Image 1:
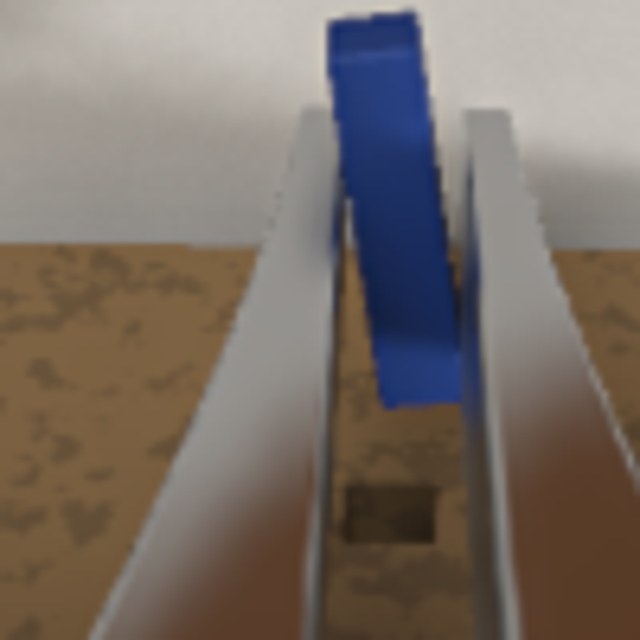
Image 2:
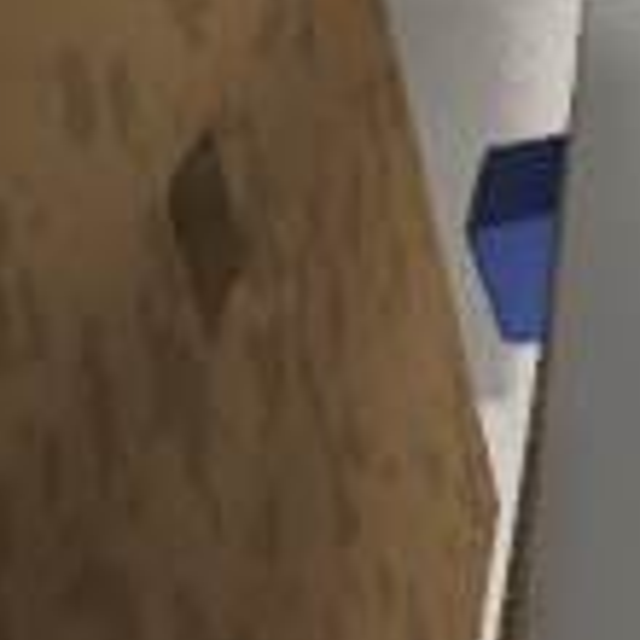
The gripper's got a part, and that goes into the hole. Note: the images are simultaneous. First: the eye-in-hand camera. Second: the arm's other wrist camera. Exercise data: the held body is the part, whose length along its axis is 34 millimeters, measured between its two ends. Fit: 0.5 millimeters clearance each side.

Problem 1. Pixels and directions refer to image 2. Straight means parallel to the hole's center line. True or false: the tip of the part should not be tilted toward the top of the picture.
False

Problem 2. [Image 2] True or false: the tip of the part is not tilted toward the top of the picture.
True

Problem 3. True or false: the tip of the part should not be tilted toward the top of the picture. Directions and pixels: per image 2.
False

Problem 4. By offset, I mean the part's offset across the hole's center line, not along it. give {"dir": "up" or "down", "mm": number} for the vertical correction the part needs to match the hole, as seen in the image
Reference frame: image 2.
{"dir": "up", "mm": 3}

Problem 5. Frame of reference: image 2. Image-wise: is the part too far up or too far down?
Too far down

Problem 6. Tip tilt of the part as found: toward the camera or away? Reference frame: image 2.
As found, the tip is tilted 4° away from the camera.

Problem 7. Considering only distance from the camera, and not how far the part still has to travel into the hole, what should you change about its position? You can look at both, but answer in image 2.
Move it closer to the camera

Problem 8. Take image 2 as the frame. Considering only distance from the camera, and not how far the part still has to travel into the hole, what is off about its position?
It is too far from the camera
